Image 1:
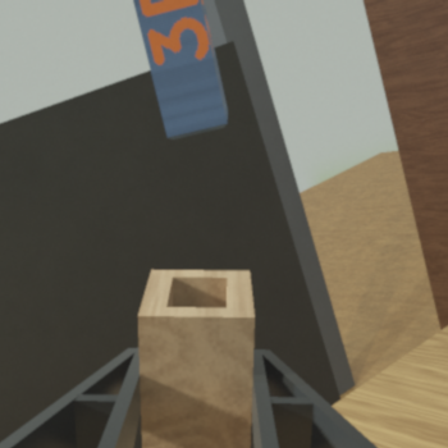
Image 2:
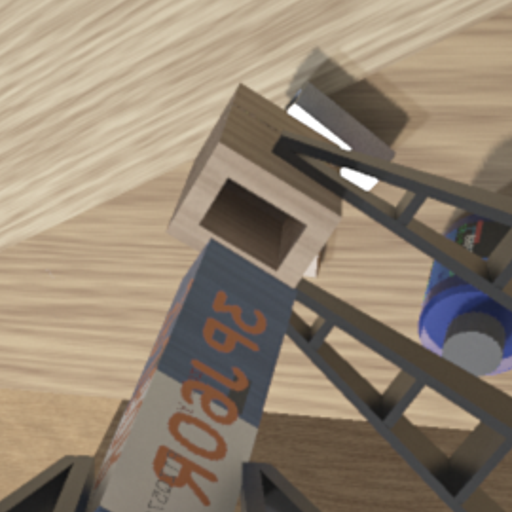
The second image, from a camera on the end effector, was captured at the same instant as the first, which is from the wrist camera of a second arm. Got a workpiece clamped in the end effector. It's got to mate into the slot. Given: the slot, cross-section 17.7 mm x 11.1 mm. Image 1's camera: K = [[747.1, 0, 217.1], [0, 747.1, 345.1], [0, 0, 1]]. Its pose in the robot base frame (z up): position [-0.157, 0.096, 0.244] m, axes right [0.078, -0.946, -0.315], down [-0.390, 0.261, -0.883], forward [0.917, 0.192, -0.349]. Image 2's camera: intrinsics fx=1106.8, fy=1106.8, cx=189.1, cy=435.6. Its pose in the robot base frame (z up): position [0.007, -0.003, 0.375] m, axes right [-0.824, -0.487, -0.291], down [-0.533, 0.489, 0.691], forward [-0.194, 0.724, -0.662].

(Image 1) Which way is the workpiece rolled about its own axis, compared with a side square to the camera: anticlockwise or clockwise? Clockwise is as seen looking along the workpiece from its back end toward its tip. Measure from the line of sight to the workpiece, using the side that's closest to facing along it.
Clockwise
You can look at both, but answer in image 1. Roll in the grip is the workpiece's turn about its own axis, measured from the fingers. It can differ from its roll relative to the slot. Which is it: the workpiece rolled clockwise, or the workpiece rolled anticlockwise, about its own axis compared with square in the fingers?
Clockwise
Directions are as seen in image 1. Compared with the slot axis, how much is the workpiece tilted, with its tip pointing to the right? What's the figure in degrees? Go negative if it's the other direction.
14
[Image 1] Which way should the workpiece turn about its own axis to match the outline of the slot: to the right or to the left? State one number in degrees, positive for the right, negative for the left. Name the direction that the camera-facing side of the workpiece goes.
1
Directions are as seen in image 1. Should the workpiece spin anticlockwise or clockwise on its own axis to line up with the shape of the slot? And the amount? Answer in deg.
1° anticlockwise
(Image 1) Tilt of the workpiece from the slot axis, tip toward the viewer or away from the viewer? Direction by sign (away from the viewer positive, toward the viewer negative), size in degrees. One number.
0
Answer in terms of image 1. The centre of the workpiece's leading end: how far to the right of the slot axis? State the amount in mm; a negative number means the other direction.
0.2
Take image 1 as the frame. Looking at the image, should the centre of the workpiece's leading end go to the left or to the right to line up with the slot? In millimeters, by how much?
0.2 mm left
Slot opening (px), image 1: (198, 291)
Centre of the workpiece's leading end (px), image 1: (200, 127)
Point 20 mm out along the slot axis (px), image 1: (198, 186)
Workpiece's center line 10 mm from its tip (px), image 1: (186, 68)
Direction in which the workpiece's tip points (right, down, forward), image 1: [0.23, 0.90, 0.38]
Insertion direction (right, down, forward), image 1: [-0.01, 0.92, 0.39]
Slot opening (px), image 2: (252, 225)
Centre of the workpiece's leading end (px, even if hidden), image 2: (239, 283)
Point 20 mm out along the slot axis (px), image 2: (245, 262)
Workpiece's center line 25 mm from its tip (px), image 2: (207, 374)
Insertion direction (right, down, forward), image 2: [0.12, -0.49, 0.86]
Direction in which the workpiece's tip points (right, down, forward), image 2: [0.23, -0.65, 0.72]
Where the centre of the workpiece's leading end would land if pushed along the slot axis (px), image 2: (252, 223)
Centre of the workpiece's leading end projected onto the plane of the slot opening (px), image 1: (199, 291)
